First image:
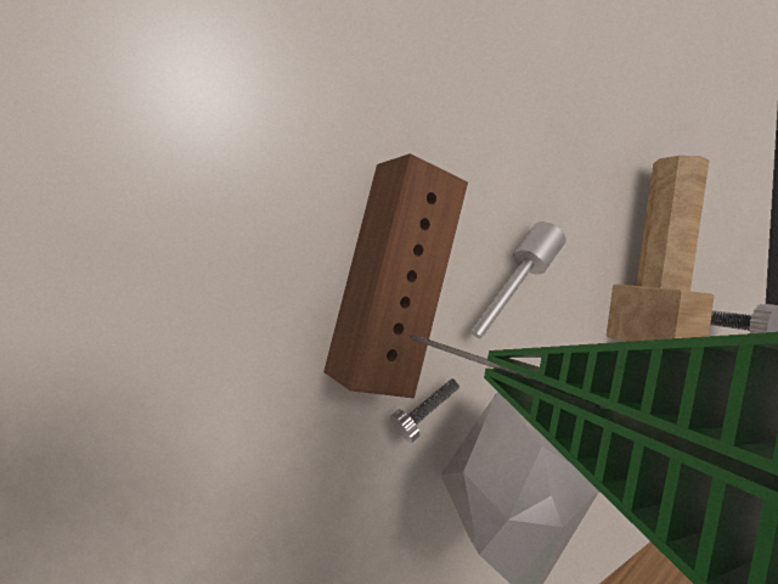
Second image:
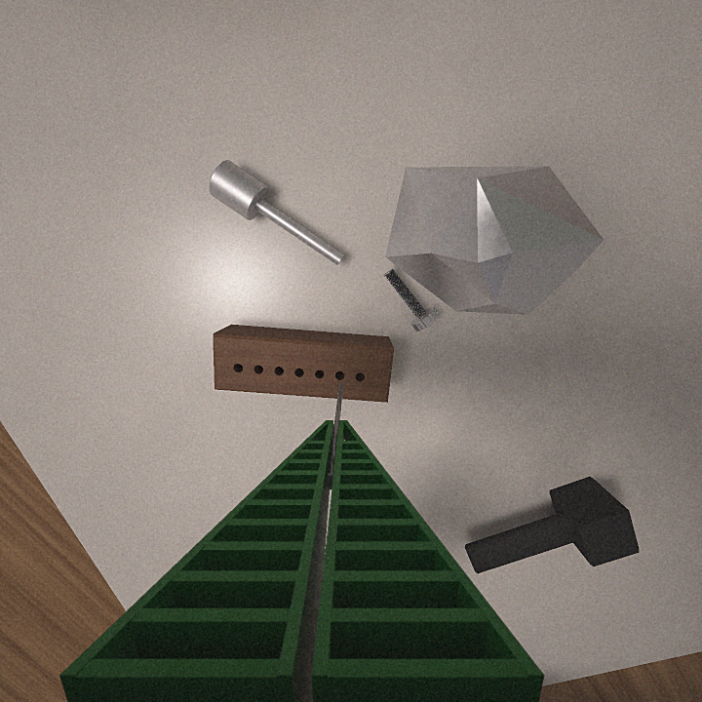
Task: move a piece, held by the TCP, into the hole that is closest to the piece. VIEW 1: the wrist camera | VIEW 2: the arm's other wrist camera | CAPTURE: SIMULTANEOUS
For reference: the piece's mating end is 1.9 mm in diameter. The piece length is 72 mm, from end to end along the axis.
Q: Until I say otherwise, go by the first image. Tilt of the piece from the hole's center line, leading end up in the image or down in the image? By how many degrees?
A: 0 degrees
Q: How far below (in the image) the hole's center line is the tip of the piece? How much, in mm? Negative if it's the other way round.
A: 1
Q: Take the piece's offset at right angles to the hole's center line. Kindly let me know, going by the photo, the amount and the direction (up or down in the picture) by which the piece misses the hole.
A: Down, 1 mm
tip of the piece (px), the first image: [408, 335]
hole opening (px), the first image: [398, 328]
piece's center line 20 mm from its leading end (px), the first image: [444, 347]
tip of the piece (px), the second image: [341, 382]
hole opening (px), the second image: [339, 375]
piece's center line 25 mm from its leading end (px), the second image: [339, 404]
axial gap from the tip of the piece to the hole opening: 8 mm
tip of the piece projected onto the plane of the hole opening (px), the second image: [342, 376]
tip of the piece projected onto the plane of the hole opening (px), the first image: [397, 331]
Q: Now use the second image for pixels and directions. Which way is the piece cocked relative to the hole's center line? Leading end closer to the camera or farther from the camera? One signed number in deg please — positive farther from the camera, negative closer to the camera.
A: 0
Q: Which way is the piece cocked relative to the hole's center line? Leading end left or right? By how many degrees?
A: 0 degrees
